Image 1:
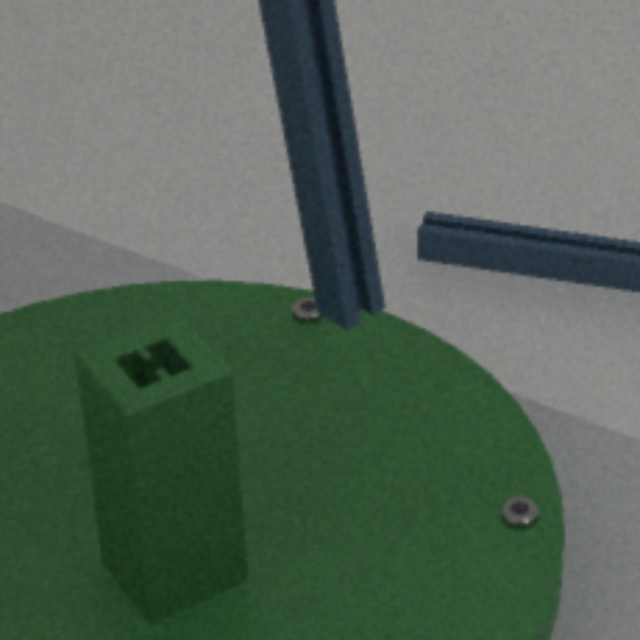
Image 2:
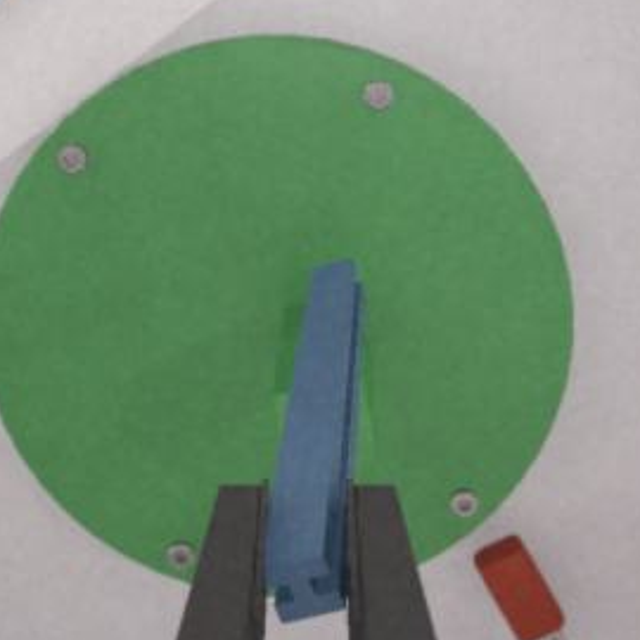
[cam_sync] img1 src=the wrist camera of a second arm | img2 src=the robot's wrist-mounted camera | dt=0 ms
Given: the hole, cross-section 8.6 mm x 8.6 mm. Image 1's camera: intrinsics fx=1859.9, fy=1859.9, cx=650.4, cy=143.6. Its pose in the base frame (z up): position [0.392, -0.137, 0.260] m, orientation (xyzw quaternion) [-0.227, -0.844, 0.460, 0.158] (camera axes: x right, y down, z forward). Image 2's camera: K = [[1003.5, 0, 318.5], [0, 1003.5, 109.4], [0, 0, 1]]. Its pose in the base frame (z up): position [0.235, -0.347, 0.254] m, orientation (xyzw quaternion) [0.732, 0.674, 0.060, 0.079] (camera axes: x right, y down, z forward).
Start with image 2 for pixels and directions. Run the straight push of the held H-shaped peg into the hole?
Not yet. Swing the held H-shaped peg's back end 3° to the right and 6° toward the viewer, pivoting on its tip. Roll it 7° clockwise, as seen from its back end. Move the held H-shaped peg 0.20 cm to the left and 3.04 cm away from the viewer. Then slide it straight in.
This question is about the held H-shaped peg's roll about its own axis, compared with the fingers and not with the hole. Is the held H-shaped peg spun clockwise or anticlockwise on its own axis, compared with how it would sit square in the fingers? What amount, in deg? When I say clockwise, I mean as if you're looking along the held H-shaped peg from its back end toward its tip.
anticlockwise, 20°
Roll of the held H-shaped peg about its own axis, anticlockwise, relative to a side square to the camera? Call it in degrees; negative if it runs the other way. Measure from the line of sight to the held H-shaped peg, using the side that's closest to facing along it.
26
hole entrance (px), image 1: (152, 361)
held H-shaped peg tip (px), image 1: (351, 310)
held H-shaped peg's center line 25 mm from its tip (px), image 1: (327, 174)
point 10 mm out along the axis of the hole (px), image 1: (147, 308)
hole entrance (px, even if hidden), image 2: (326, 429)
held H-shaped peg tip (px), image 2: (339, 280)
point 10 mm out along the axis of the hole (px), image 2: (325, 457)
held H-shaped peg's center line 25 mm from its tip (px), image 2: (330, 353)
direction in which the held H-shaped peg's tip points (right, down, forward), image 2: [0.07, -0.29, 0.95]
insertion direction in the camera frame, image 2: [0.02, -0.20, 0.98]
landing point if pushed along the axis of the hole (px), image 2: (339, 276)
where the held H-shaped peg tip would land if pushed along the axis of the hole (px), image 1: (351, 322)
